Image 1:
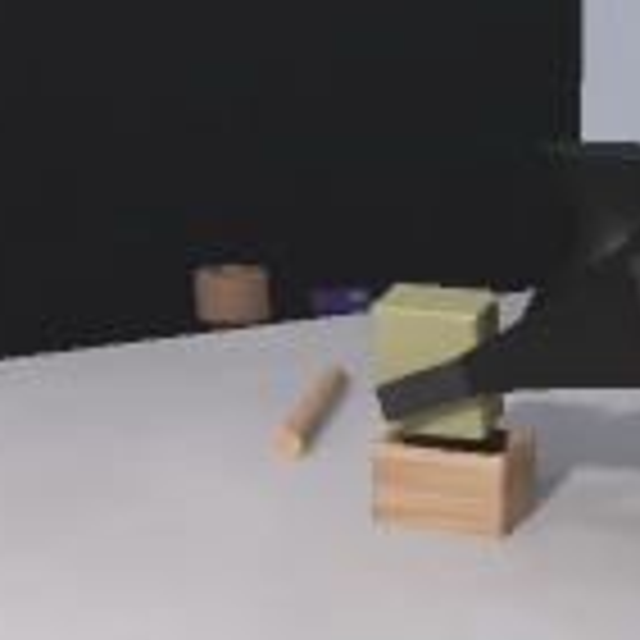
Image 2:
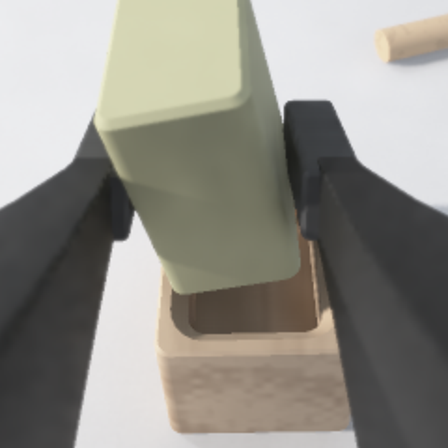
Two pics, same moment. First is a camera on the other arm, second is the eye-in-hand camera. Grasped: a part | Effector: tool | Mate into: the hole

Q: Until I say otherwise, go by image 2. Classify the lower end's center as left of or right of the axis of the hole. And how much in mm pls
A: Left, 2.1 mm
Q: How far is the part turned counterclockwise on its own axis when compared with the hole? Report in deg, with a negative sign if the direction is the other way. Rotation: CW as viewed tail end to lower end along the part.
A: 1
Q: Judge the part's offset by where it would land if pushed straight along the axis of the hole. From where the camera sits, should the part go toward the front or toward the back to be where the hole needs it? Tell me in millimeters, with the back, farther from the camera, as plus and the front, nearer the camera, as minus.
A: -1.6 mm
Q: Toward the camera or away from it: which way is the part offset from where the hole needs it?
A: Away
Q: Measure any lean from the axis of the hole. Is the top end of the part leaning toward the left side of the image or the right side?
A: Left side
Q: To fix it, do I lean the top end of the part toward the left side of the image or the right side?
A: Right side
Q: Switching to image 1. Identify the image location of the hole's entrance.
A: [454, 437]
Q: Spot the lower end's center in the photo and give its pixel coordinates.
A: [444, 422]
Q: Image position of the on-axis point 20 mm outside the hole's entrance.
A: [453, 351]
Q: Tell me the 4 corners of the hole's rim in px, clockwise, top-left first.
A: [389, 440], [417, 423], [518, 434], [493, 452]
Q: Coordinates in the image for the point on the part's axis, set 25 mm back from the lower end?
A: [435, 317]
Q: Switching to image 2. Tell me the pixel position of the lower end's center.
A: [234, 206]
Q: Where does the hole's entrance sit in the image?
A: [252, 234]
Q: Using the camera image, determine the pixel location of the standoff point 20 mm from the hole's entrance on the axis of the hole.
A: [247, 125]
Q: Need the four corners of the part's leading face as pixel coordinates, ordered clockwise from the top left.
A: [184, 150], [281, 133], [296, 275], [178, 293]
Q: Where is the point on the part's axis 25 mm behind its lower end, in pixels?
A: [184, 64]
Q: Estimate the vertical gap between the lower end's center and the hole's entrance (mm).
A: 3.9 mm
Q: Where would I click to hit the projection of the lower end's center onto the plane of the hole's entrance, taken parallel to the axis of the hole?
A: [235, 225]
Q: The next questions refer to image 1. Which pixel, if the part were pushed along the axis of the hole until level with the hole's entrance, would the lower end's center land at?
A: [444, 439]
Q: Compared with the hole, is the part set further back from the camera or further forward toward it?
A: Further forward
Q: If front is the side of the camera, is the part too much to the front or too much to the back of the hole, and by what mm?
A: Too much to the front, 1.4 mm.
